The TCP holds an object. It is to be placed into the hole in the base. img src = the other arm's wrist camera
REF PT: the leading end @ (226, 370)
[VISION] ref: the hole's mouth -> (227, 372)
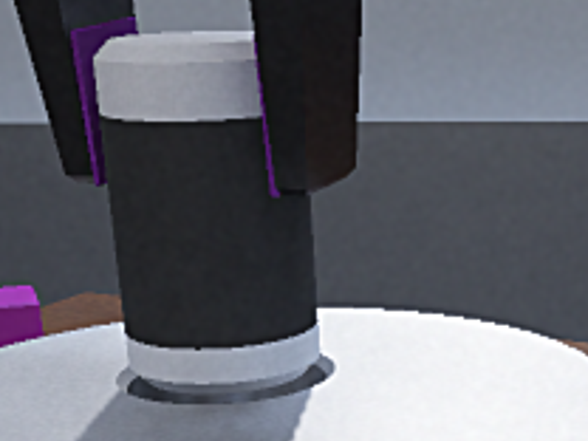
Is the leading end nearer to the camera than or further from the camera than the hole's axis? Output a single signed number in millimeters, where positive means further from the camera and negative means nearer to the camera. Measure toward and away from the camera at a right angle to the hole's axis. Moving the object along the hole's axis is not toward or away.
0

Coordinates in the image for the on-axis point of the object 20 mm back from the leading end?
(213, 223)

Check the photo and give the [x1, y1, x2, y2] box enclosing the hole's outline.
[126, 346, 326, 401]

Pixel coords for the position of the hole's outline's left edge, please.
(126, 379)

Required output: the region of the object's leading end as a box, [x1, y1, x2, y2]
[146, 349, 306, 394]

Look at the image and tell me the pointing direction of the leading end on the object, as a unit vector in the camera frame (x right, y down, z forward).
[0.02, 0.93, 0.37]

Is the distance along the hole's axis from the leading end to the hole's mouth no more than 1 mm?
yes

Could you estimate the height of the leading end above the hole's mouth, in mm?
0

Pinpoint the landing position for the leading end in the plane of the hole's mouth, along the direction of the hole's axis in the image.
(227, 372)
